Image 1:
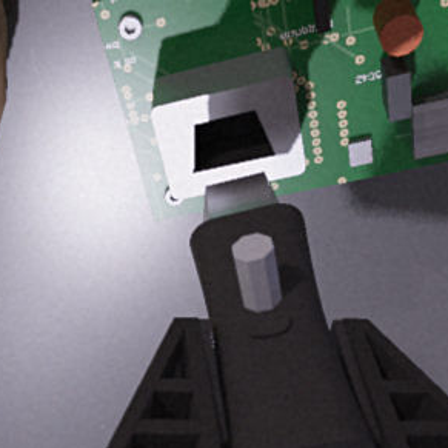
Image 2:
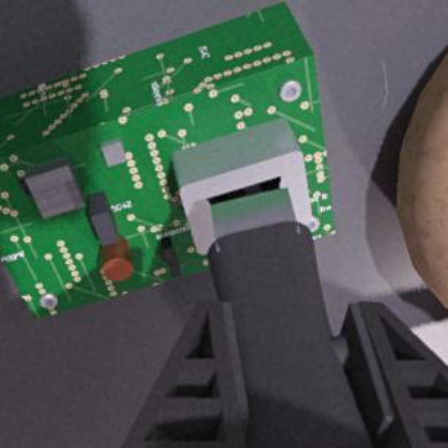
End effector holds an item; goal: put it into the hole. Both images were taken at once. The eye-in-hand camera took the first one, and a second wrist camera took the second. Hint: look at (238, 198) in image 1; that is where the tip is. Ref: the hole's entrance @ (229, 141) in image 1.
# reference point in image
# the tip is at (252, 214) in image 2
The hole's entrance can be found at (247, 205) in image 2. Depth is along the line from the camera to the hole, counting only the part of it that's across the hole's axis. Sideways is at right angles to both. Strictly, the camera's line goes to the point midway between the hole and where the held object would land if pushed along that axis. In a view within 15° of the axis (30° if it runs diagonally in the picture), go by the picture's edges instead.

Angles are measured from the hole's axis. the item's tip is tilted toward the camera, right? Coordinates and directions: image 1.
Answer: yes
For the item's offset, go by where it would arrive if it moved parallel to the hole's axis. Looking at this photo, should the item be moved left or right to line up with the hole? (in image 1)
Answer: It should be moved left.
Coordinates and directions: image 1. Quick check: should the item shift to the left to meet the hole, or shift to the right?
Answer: It should shift to the left.
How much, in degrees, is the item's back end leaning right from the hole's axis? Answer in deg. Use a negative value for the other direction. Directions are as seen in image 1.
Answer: 5
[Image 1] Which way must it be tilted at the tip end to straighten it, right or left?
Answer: right
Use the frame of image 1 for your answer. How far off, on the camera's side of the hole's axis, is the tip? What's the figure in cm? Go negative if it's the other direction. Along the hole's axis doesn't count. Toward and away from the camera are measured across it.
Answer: -0.57
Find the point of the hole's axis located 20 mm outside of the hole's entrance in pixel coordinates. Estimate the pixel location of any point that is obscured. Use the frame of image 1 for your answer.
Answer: (233, 204)
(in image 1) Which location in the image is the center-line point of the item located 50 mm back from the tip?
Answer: (288, 418)
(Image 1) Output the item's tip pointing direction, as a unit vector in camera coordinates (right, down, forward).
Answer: [0.00, -0.72, 0.69]
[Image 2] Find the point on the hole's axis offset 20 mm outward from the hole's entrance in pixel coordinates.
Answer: (270, 272)
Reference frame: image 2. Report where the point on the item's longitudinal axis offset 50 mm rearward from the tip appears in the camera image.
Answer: (296, 423)
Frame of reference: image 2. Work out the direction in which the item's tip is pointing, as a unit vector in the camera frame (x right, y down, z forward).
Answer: [0.00, -0.72, 0.69]
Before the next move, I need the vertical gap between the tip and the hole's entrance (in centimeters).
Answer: 0.96 cm
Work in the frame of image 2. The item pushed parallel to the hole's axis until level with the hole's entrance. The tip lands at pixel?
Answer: (241, 183)
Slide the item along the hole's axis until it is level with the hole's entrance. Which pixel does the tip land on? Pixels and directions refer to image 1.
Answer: (236, 169)
